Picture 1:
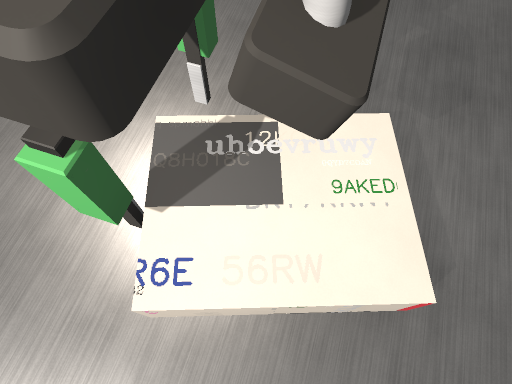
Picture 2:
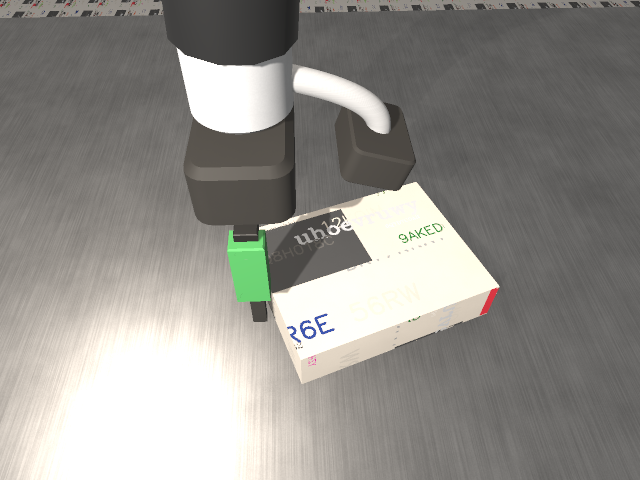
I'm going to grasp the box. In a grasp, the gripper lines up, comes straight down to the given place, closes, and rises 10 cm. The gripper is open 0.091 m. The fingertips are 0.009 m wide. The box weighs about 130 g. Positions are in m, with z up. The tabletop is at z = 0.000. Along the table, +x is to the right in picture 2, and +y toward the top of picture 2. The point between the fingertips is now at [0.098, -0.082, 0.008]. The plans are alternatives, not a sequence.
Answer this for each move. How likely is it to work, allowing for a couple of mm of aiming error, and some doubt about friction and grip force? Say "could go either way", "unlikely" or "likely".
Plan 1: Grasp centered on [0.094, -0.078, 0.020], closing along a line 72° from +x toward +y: unlikely
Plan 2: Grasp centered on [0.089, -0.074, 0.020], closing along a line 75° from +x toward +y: unlikely
